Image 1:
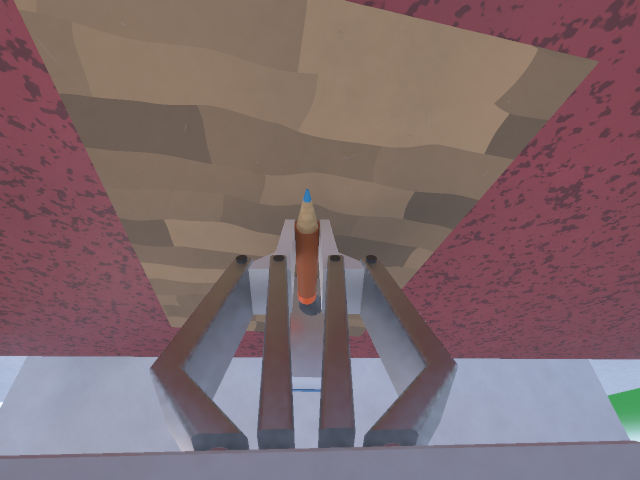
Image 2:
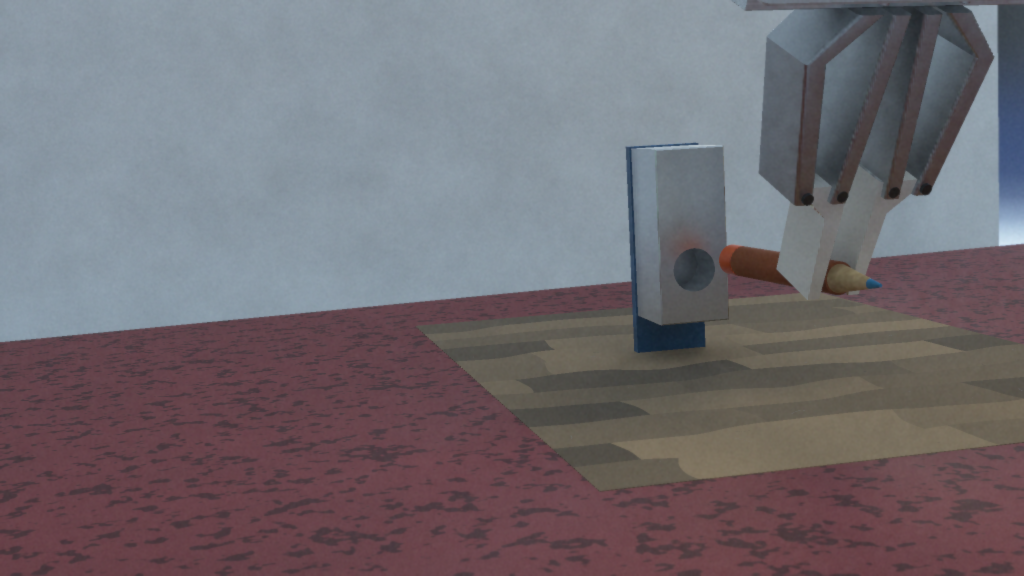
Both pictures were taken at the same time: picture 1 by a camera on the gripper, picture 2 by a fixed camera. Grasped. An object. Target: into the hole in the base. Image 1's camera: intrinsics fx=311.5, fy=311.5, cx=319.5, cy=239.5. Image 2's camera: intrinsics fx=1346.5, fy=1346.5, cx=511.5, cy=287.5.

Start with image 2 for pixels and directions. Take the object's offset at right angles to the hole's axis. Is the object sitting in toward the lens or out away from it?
out

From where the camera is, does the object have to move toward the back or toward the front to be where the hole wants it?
front

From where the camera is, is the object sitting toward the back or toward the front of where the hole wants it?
back

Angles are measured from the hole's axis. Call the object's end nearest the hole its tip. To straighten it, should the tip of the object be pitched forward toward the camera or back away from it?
The tip should be pitched back away from the camera.

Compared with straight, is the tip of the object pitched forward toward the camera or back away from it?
The tip is pitched forward toward the camera.

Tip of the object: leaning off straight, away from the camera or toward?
Toward

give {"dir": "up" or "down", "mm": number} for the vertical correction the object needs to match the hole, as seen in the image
{"dir": "down", "mm": 8.8}

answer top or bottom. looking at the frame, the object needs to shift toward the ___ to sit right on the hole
bottom
